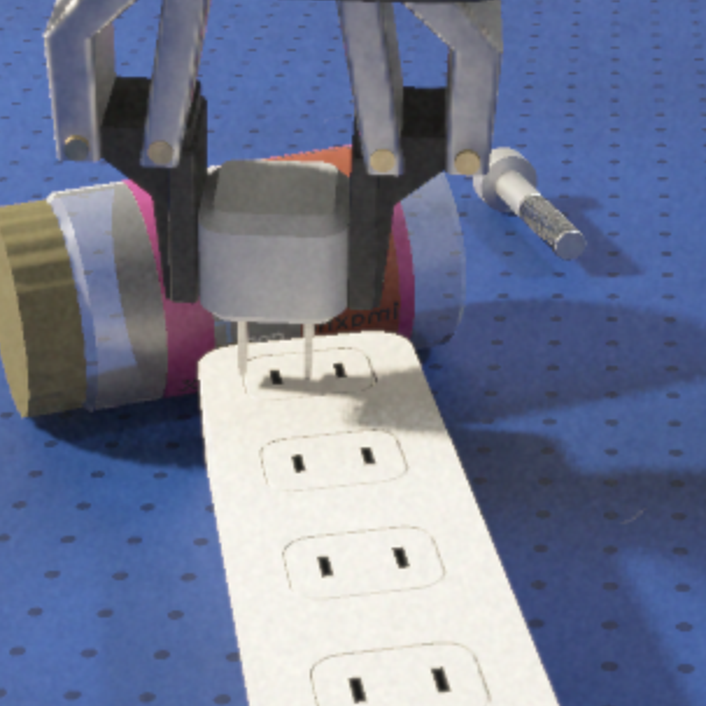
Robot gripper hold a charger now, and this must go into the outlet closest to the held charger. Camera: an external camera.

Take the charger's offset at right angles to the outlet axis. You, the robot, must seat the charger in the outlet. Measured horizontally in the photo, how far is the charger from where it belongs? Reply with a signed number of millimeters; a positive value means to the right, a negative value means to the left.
-6 mm
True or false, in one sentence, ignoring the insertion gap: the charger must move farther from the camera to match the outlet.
True, it must move farther from the camera.
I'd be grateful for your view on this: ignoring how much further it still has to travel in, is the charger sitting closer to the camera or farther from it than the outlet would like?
closer
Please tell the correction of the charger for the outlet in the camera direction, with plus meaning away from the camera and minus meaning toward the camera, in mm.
+2 mm
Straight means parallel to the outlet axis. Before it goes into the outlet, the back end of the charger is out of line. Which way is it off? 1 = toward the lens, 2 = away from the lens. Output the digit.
1
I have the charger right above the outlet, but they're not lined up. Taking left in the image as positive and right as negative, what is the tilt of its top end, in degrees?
-3°
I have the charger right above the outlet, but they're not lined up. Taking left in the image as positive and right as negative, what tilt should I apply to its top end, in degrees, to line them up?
3°
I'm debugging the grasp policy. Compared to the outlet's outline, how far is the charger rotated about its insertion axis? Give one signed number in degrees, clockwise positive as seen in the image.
11°
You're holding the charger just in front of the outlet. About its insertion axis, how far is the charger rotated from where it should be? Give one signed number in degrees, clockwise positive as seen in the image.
+11°
